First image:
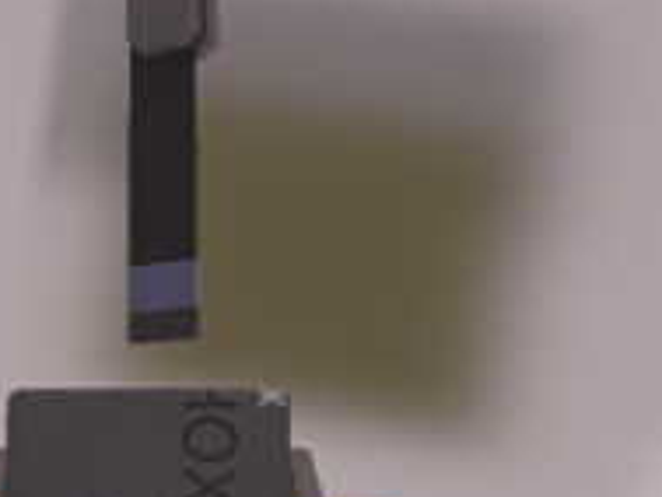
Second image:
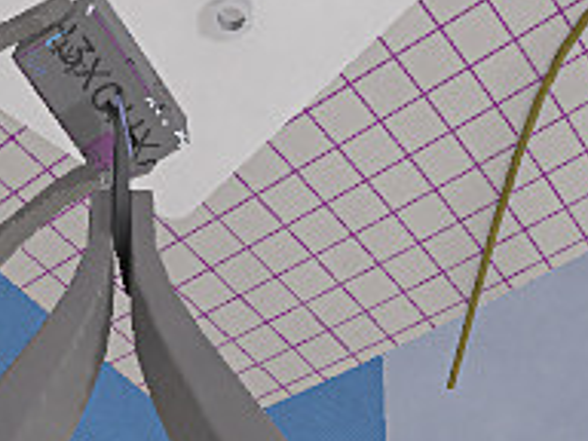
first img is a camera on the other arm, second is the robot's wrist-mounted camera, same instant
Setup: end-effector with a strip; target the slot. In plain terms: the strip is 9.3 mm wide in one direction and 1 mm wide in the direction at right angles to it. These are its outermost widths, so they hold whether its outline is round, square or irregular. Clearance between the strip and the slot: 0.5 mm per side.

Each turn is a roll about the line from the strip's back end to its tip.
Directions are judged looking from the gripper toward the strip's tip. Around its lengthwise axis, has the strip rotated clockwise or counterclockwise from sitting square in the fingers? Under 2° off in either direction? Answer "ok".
Counterclockwise

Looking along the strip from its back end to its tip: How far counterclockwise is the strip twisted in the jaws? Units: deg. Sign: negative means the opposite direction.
+11

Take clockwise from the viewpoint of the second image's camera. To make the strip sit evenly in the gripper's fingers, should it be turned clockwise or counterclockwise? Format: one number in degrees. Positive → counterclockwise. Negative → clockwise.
-11
